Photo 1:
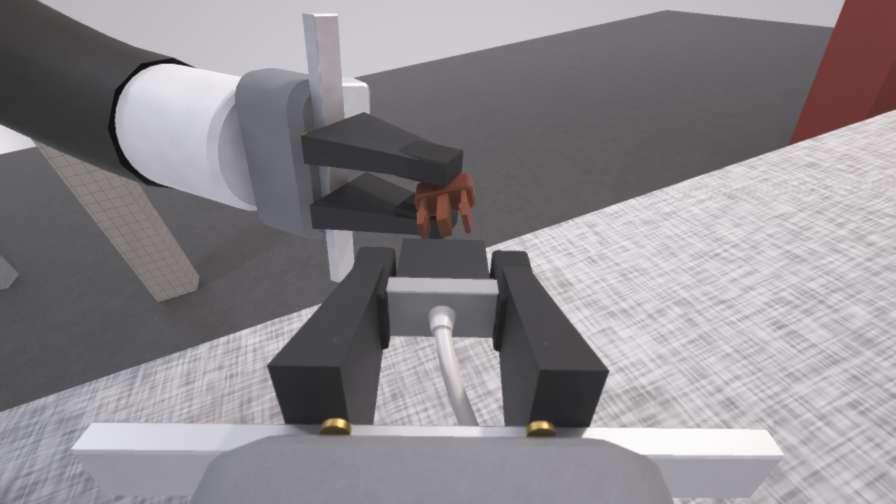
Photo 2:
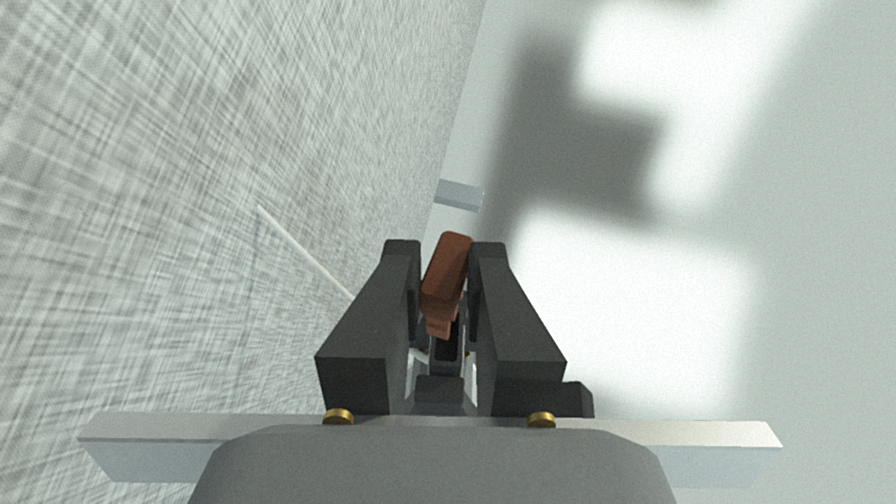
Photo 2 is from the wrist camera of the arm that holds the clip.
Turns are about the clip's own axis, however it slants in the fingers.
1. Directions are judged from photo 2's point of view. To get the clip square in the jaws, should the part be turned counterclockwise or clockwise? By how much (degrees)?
Counterclockwise, 17°

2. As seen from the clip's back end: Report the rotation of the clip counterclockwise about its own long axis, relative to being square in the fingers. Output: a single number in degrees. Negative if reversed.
-17

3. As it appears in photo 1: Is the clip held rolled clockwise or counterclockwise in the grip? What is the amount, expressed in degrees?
Counterclockwise, 17°

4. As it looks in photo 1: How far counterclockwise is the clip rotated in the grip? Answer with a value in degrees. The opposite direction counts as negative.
17
